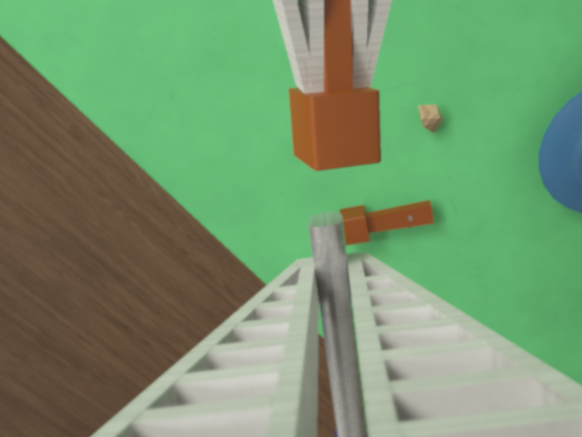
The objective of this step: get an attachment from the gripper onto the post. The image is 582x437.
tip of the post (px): [325, 219]
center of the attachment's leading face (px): [335, 159]
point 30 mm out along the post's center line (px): [307, 80]
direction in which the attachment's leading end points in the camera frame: [0.05, 0.93, 0.37]
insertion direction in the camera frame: [0.11, 0.93, 0.36]
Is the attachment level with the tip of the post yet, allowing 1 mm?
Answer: no
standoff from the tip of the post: 9 mm
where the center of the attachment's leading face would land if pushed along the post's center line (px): [340, 195]
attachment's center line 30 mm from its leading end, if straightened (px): [320, 28]
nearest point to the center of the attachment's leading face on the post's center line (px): [320, 179]
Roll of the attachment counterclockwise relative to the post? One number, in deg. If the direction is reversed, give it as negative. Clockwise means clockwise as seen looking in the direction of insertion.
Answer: 17
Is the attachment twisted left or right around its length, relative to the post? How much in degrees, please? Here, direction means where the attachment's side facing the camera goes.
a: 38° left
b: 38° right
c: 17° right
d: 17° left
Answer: c
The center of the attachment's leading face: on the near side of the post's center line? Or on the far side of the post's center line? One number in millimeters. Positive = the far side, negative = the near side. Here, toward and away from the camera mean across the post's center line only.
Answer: 18
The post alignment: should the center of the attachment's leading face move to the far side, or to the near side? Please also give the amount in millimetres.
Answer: near side, 18 mm
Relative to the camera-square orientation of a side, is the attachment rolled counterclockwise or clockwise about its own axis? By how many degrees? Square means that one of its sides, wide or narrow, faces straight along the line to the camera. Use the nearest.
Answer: counterclockwise, 18°
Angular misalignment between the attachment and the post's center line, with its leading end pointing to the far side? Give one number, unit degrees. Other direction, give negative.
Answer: 0
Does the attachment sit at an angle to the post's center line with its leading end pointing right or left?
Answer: left
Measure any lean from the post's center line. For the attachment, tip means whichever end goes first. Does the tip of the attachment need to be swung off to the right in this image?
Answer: Yes.
